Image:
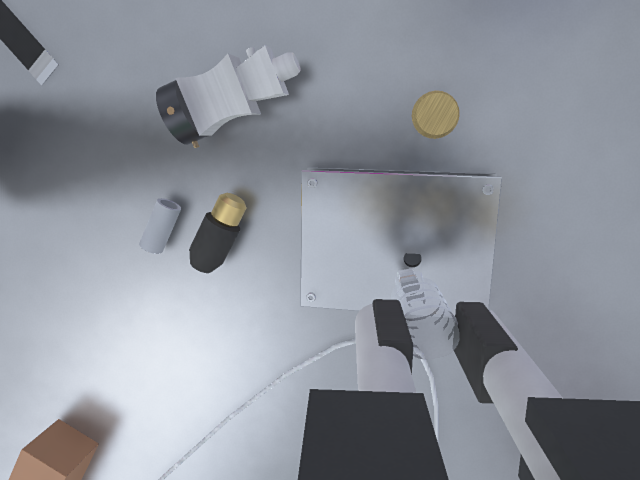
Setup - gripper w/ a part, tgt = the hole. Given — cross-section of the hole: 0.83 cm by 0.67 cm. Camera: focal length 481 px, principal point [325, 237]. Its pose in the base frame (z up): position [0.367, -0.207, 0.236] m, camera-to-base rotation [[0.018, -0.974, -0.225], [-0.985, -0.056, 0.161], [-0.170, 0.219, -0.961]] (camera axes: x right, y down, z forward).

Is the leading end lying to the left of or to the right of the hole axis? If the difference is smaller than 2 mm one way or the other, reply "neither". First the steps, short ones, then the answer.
Leading end at [405, 273], hole at [412, 258]
Gap along the axis ≈ 8.4 mm
Pushed straight in, it lands at [405, 268]
Its miss has a component of 6.6 px left
Scale that way ≈ 2.2 px/mm
Offset = 6.6 / 2.2 = 3.0 mm
=> left
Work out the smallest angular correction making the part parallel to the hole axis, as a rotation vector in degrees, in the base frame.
[-8, 0, 0]
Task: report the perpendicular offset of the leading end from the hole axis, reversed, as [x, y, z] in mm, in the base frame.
[4.8, -2.8, 0.0]
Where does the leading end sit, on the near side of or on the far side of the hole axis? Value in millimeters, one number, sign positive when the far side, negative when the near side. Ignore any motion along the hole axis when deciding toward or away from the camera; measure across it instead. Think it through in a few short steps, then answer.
Leading end at [405, 273], hole at [412, 258]
Gap along the axis ≈ 8.4 mm
Pushed straight in, it lands at [405, 268]
Its miss has a component of 9.7 px to the far side
Scale that way ≈ 2.08 px/mm
Offset = 9.7 / 2.08 = 4.7 mm
=> 4.7
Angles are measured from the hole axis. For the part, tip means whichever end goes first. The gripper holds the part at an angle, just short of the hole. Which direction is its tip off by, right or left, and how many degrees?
Left, 8 degrees
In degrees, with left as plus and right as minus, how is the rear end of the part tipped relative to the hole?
-8°
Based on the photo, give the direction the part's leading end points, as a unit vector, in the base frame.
[0.00, 0.13, -0.99]
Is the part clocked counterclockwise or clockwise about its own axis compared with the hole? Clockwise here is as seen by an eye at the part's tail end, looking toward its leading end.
counterclockwise
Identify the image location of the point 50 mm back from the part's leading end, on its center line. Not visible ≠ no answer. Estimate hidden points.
[423, 316]
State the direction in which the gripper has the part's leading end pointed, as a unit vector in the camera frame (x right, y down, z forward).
[0.04, -0.23, 0.97]
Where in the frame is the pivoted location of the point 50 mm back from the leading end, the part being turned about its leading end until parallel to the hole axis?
[404, 315]
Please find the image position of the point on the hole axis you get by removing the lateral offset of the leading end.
[412, 263]
